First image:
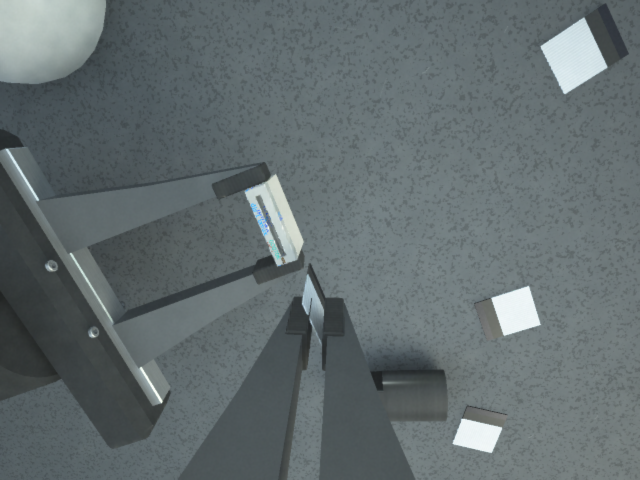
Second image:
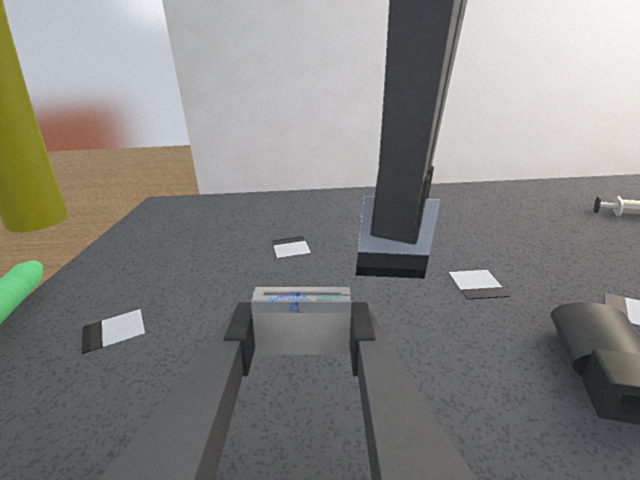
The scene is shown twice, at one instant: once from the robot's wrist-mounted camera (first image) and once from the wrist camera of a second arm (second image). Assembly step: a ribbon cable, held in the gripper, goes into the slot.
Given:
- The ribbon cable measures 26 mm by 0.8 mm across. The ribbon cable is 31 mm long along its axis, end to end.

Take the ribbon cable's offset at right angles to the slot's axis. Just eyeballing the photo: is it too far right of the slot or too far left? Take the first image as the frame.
It's too far right.
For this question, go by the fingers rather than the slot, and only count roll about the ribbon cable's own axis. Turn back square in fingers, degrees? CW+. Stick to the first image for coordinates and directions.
+22°
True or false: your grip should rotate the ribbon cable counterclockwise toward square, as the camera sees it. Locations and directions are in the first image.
False
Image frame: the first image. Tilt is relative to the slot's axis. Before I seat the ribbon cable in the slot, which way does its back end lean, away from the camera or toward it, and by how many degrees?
Away from the camera, by 2 degrees.
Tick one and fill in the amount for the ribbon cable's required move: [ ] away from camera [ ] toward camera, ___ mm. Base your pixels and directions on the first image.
Toward camera, 18 mm
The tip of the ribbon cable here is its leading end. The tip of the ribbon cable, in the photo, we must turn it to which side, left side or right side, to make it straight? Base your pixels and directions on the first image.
right
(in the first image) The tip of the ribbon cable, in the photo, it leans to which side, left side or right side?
left
